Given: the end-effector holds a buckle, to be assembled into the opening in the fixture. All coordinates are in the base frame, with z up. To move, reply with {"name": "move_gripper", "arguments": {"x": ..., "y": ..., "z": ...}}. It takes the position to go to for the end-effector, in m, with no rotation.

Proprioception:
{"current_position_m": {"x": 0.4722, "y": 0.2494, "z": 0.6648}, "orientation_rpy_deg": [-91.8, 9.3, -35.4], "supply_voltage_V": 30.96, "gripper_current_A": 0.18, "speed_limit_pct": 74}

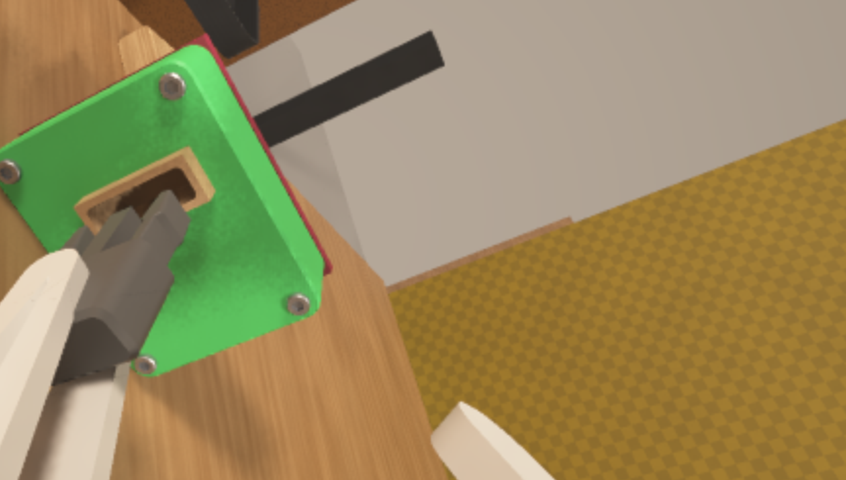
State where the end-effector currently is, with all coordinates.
{"x": 0.4722, "y": 0.2494, "z": 0.6648}
